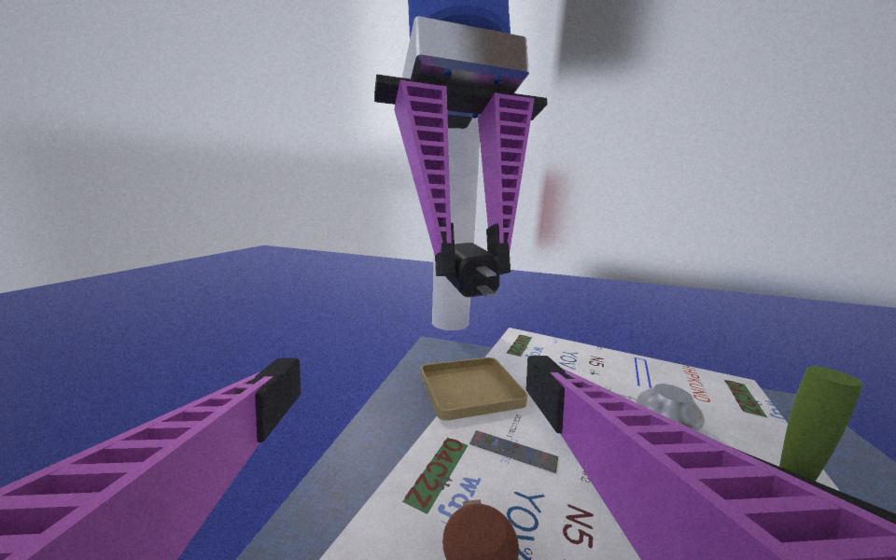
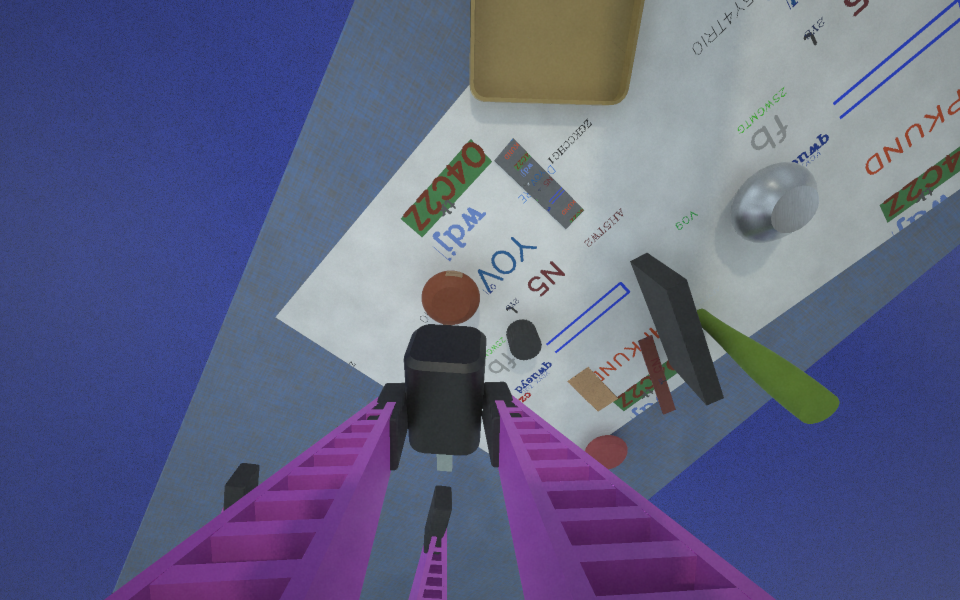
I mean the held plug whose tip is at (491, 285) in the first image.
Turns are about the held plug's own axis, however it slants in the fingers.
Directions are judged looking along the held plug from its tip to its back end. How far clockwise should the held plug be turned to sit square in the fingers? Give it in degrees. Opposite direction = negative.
6
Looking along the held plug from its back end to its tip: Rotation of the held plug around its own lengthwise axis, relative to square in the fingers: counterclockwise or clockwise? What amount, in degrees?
Clockwise, 6°
